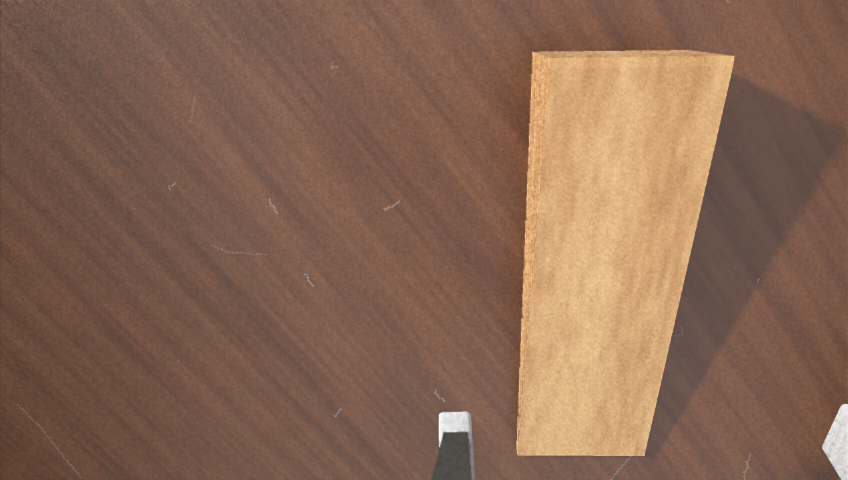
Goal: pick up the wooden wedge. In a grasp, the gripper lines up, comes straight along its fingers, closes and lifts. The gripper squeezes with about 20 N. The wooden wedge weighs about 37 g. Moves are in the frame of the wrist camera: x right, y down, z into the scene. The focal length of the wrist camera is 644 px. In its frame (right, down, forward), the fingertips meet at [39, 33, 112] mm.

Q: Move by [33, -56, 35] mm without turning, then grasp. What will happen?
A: A finger hits the wooden wedge on the way in.
